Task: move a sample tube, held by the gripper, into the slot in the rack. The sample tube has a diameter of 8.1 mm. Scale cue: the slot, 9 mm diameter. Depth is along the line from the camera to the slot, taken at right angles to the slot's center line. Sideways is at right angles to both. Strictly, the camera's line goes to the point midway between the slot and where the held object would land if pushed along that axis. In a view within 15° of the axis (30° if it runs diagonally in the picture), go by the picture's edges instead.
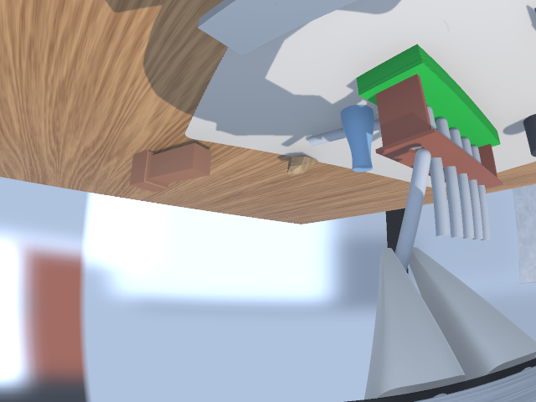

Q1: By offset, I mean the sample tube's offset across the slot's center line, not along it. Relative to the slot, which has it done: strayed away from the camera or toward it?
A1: toward
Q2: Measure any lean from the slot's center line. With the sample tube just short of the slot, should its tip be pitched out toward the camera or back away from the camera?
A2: Back away from the camera
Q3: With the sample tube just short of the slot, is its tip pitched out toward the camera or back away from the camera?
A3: Out toward the camera
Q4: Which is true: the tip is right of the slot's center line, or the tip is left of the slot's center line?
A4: Right
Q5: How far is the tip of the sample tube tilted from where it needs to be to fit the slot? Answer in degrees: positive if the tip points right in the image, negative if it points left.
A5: +17°
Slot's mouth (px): (416, 149)
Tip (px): (424, 148)
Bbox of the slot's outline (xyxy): [408, 146, 424, 153]
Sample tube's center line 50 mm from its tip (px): (403, 249)
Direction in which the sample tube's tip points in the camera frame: [0.21, -0.98, -0.03]
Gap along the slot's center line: 3 mm
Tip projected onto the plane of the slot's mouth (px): (423, 142)
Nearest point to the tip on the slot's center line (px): (417, 155)
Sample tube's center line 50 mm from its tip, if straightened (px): (434, 252)
